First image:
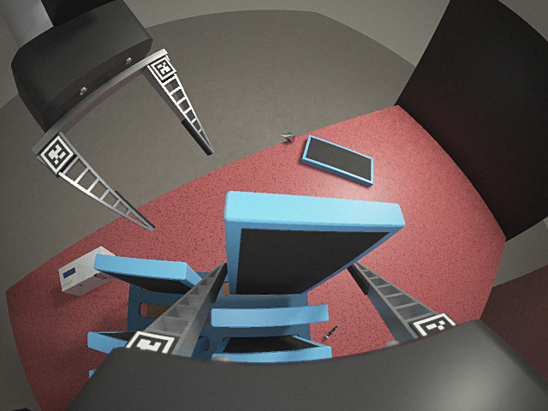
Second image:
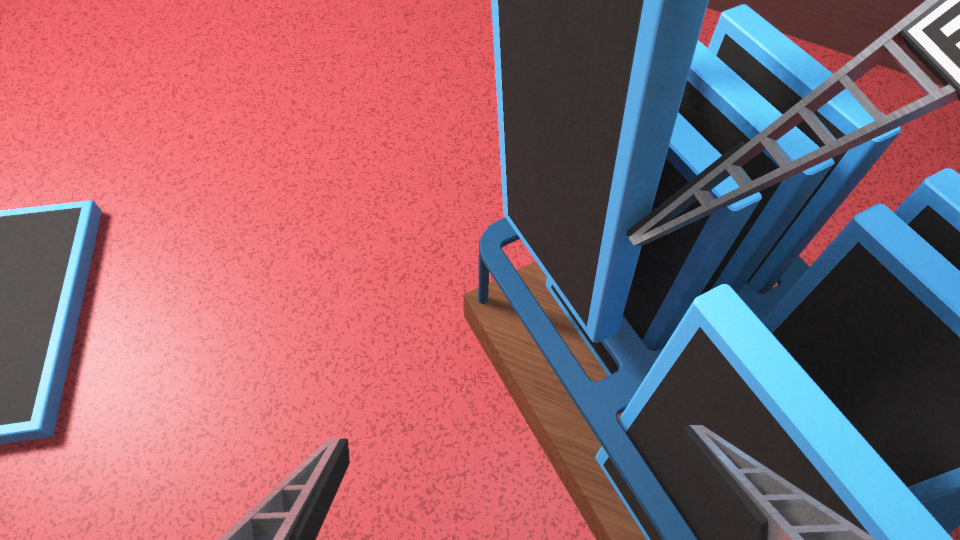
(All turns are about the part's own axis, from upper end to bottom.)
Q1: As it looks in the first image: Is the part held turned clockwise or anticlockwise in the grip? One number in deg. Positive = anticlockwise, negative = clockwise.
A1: 1
